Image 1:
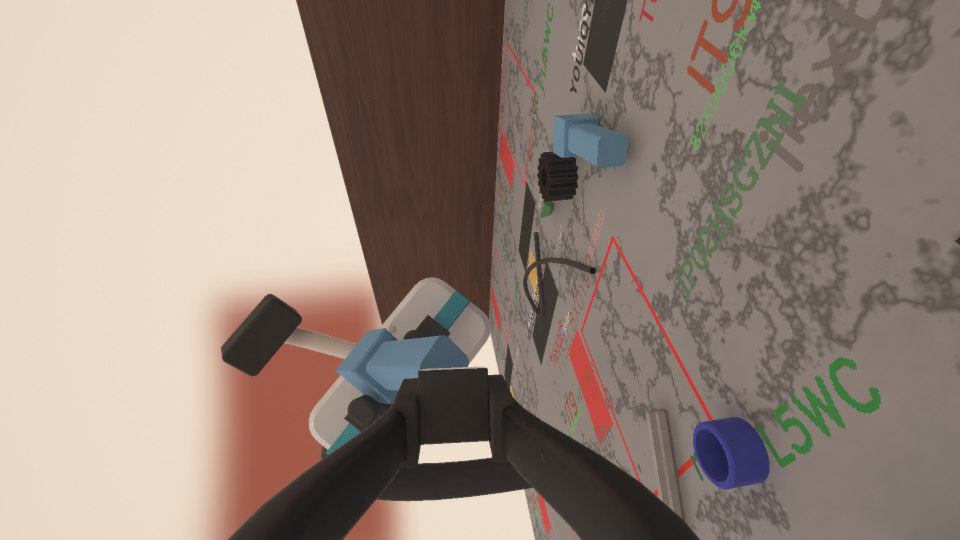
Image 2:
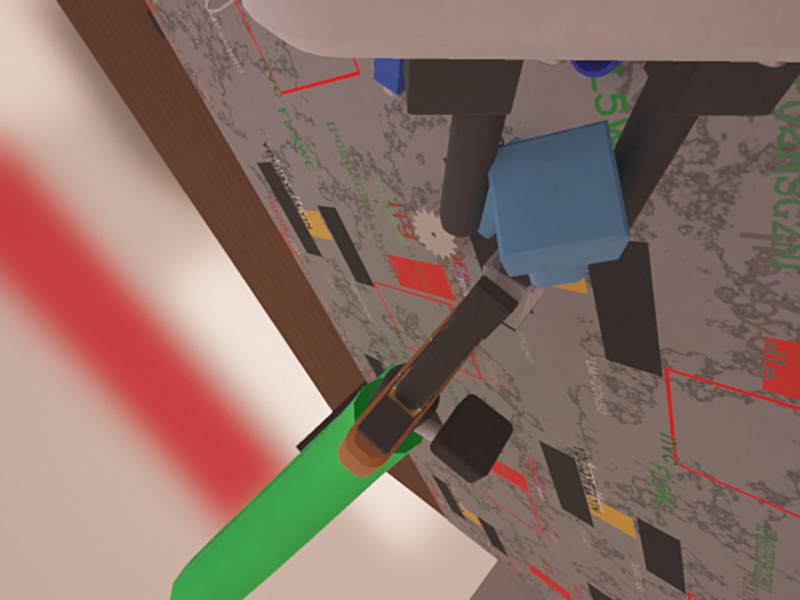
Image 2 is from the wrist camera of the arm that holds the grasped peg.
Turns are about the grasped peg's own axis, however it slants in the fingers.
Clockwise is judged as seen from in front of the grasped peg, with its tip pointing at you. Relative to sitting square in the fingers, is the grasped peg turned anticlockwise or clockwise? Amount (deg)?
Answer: 5° clockwise

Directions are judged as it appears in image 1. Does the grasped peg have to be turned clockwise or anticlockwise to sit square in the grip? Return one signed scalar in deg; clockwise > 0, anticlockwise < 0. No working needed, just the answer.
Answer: -5

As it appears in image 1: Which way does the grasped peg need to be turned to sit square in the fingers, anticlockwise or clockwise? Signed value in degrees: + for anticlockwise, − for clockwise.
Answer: 5

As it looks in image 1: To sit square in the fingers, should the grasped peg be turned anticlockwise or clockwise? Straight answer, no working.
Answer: anticlockwise
